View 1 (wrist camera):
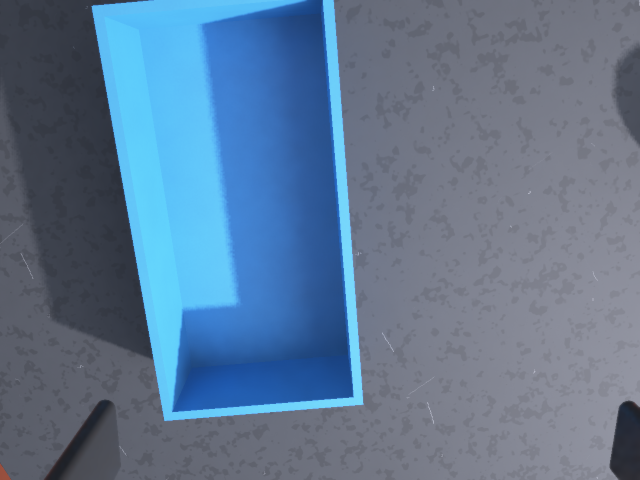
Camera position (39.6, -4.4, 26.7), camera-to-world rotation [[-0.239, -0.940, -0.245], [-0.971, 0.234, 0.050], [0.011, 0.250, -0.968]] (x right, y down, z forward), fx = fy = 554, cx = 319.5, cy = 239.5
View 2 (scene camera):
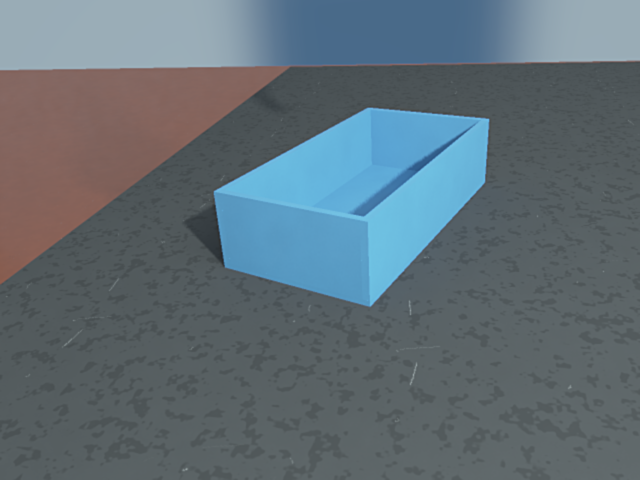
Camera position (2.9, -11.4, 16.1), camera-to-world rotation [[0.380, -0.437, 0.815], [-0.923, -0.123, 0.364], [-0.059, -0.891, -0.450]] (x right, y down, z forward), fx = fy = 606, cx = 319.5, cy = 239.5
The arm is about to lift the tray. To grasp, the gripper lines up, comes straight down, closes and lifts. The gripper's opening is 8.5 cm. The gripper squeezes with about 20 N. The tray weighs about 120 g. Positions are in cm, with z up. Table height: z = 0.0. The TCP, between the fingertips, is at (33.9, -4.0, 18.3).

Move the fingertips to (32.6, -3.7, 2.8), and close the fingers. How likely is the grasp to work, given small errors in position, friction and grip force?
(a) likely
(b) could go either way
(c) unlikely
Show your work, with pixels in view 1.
Open fingertips: (241, 257) and (430, 258)
Their height above the table: 2.8 cm
Way in: clear.
The fingers overlap it by 1.7 cm from their tips.
Width at the pads: 0.4 cm
Once gripped, the pads press on it head-on.
Weight: about 120 g
Center of mass: (248, 209), 4.9 cm horizontally from the middle of where it's gripped
The pads can hold that.
Answer: a

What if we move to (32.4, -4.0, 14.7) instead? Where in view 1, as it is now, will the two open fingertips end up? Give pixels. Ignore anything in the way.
(192, 401) and (541, 402)

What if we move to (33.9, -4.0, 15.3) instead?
(165, 354) and (541, 355)

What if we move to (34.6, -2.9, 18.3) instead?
(48, 416) and (545, 417)

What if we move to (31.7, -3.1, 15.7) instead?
(155, 459) and (524, 459)

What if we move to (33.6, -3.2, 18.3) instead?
(83, 462) and (568, 462)

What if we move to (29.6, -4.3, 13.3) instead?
(241, 459) and (544, 459)
